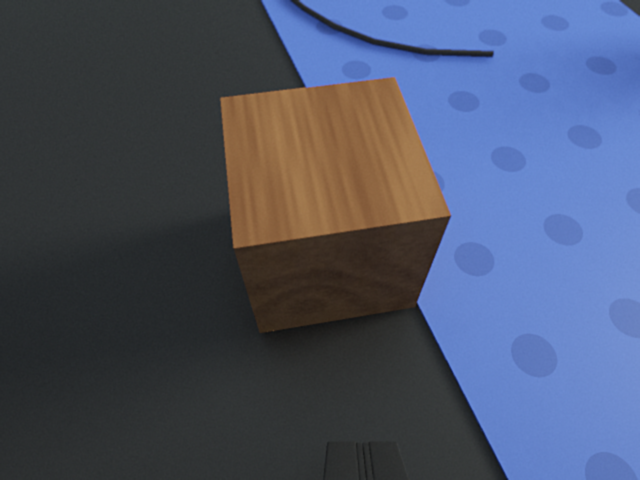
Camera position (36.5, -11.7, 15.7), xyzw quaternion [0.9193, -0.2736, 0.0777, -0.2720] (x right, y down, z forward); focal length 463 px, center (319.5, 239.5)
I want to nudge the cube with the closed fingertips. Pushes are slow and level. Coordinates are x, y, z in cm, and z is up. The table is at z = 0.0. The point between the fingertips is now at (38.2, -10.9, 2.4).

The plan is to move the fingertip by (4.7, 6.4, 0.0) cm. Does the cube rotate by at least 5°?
Yes

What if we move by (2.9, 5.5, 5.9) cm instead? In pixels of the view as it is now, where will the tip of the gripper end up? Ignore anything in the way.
(343, 130)

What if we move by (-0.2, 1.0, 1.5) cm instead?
(333, 422)

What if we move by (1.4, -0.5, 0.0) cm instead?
(415, 449)
